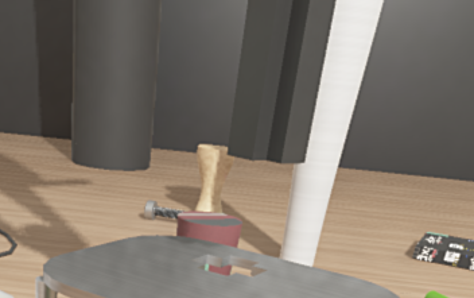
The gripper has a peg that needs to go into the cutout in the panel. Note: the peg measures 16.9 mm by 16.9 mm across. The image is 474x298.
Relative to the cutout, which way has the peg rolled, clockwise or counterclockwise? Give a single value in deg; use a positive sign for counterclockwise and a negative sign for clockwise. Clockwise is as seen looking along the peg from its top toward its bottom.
-17
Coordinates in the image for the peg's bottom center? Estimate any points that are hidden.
(265, 157)
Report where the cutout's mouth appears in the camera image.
(228, 265)
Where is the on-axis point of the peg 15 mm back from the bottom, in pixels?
(277, 84)
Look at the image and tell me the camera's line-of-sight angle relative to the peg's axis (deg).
84
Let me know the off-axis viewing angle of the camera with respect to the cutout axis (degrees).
75
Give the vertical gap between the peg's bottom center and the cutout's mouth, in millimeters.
25.5
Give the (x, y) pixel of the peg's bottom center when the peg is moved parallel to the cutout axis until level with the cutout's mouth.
(247, 266)
